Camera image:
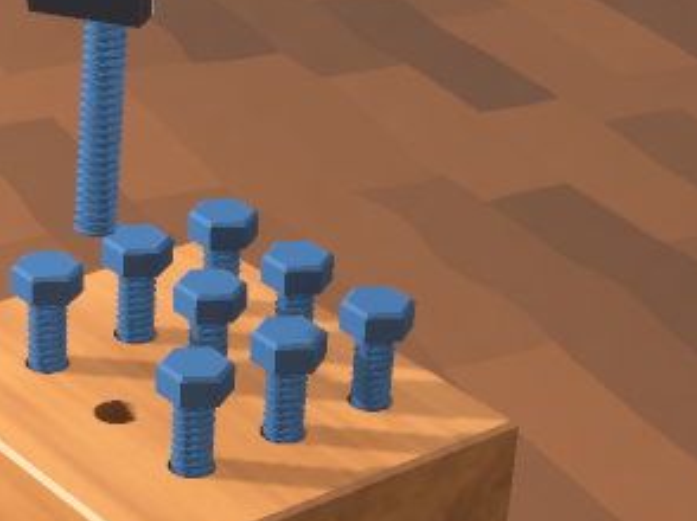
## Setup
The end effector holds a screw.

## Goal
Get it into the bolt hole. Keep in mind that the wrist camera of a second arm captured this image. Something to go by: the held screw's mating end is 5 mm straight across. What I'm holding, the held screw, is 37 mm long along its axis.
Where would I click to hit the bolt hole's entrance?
(116, 412)
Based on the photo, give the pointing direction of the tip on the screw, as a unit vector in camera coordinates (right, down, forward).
[-0.05, 0.90, 0.43]
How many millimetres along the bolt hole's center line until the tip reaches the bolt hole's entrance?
25.1 mm
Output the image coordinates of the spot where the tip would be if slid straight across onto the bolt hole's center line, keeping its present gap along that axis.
(120, 222)
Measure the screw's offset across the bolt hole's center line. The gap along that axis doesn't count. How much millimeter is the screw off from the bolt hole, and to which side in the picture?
2.9 mm to the left
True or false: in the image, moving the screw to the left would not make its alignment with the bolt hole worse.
False
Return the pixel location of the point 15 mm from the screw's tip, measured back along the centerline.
(102, 103)
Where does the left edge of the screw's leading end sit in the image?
(73, 228)
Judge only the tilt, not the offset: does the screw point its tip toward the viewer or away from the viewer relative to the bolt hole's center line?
toward
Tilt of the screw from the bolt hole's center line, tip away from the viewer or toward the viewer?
toward
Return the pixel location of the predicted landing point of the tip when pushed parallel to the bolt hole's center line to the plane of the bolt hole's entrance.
(92, 420)
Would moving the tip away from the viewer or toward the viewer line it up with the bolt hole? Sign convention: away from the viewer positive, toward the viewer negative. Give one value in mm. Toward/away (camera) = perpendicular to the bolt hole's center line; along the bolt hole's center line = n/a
2.0
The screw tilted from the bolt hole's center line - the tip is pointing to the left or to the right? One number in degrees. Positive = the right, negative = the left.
-2
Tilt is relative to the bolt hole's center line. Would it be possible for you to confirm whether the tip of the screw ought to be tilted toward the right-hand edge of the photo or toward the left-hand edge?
It ought to be tilted toward the right-hand edge.
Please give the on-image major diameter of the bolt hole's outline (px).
47
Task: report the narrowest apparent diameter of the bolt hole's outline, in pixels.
24
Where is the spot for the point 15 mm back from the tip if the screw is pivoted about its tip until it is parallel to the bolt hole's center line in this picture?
(97, 106)
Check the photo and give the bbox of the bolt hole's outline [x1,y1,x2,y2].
[93, 400, 140, 424]
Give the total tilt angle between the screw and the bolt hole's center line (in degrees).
5
